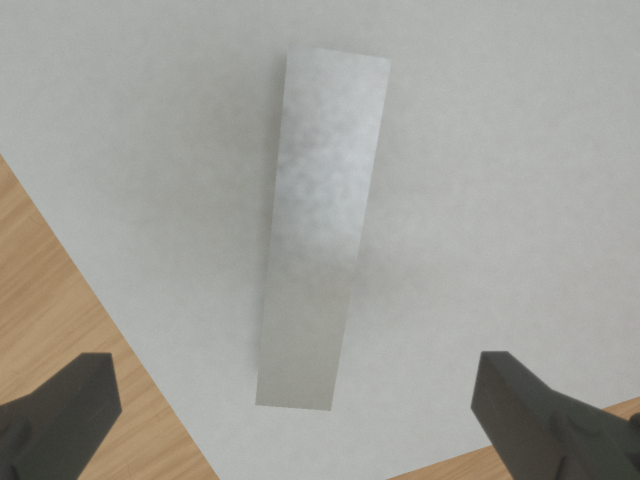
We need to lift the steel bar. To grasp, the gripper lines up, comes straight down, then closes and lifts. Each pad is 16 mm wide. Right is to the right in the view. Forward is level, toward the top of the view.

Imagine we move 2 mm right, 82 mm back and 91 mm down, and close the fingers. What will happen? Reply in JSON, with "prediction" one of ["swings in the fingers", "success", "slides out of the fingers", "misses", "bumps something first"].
{"prediction": "swings in the fingers"}

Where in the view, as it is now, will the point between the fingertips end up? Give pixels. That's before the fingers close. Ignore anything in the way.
(308, 391)

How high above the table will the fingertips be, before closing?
14 mm

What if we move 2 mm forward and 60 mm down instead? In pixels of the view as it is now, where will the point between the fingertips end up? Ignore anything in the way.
(302, 271)

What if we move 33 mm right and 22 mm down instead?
(416, 327)

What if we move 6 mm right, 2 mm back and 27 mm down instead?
(323, 324)

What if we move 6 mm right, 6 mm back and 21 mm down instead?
(323, 349)
